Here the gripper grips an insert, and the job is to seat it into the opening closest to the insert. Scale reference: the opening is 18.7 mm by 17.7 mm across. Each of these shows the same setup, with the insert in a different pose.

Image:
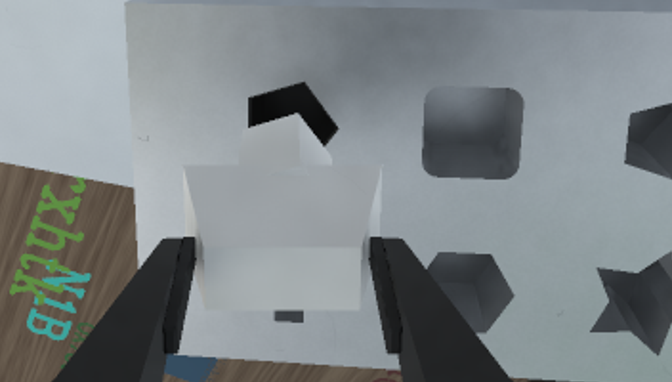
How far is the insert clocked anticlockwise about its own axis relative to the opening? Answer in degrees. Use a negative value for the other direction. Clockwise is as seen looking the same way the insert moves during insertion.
-0.4

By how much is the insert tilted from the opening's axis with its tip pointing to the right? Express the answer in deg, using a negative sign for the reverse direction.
-7.1

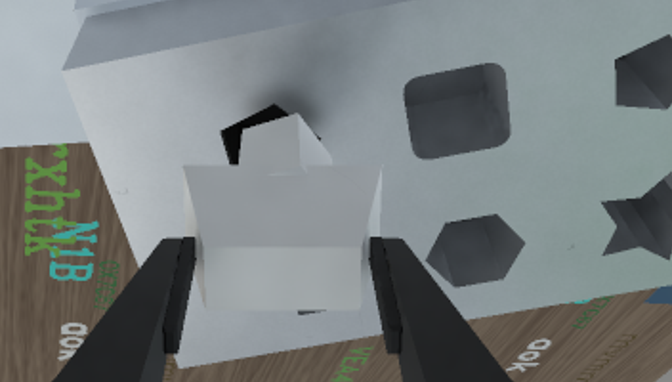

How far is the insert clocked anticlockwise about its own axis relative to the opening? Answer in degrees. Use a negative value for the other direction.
-12.1

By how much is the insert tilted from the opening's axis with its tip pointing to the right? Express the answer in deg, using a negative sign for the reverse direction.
1.2

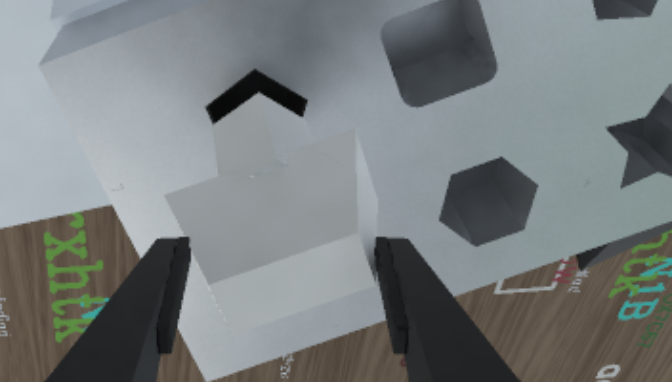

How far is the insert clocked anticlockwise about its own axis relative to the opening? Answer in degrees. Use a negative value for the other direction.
-2.6

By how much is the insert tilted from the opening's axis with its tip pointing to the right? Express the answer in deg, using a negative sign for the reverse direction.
-4.3

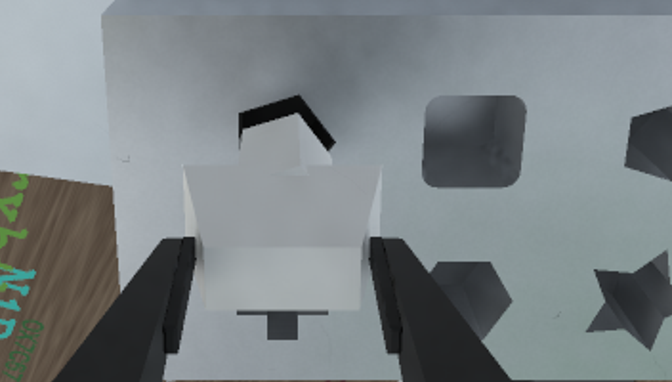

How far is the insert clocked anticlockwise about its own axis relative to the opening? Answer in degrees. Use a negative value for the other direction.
0.0

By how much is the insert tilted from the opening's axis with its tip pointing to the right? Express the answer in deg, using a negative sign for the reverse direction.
0.0

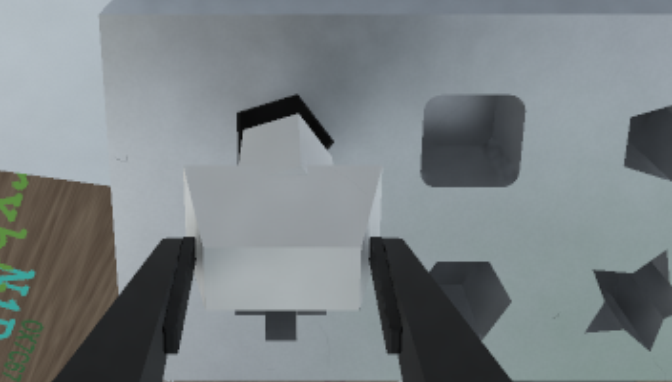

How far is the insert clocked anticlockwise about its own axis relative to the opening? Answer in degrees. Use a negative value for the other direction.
0.0

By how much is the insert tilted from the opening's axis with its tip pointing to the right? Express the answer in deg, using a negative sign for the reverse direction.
0.2

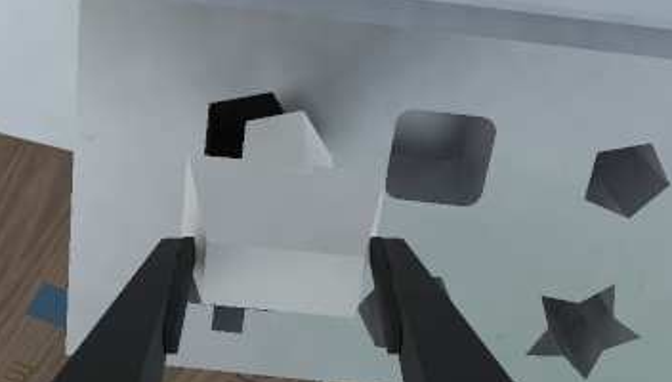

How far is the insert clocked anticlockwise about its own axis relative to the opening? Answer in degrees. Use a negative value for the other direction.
0.9

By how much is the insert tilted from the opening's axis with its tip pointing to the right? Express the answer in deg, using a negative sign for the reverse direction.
0.0

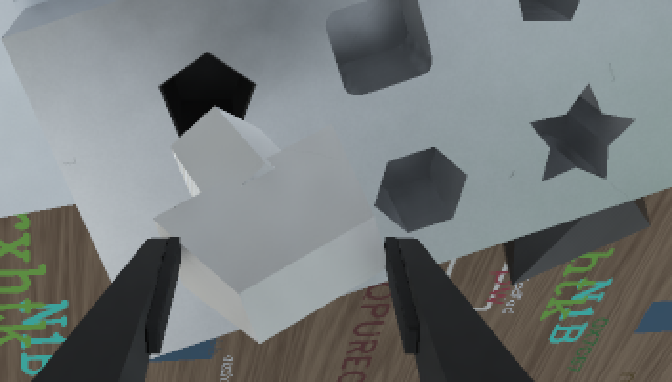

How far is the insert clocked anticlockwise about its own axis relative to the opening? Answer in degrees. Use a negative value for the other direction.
1.3

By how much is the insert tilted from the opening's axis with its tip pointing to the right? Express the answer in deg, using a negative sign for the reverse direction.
-18.3

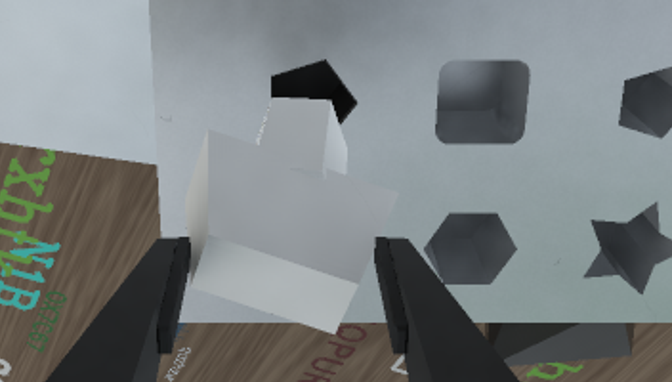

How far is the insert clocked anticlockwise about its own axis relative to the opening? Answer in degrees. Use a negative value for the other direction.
-18.1

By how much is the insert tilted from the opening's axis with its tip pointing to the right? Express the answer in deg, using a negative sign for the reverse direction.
7.3
